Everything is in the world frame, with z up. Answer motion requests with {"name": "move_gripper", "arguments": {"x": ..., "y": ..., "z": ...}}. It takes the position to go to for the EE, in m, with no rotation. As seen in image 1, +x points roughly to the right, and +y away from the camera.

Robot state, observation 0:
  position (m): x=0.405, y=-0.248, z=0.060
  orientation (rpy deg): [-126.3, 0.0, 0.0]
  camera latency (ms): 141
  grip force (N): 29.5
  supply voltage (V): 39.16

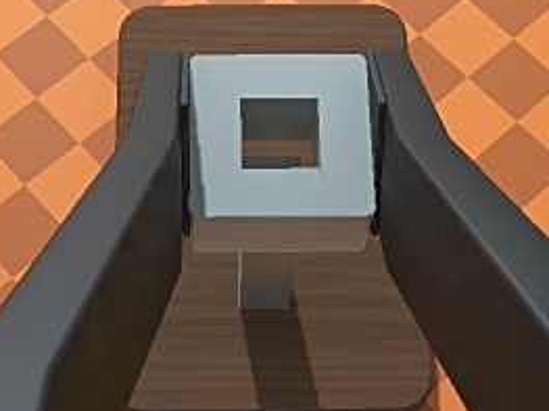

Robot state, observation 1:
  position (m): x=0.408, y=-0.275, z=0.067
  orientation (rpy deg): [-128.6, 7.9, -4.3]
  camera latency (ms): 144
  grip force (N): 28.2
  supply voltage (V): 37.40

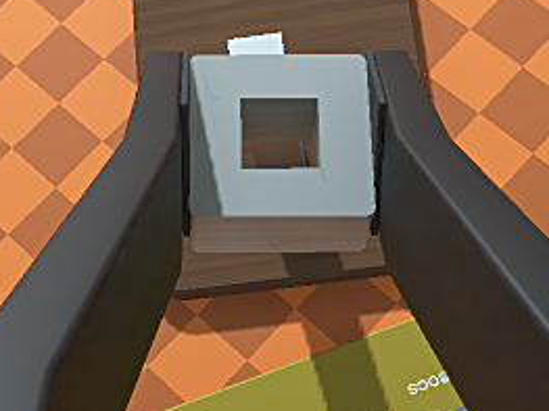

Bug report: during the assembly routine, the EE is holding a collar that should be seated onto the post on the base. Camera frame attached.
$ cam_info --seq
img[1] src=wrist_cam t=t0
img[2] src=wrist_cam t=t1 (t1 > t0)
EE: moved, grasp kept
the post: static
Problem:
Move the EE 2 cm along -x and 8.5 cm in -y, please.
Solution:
{"name": "move_gripper", "arguments": {"x": 0.388, "y": -0.360, "z": 0.067}}

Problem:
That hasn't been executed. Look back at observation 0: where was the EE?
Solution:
x=0.405, y=-0.248, z=0.060
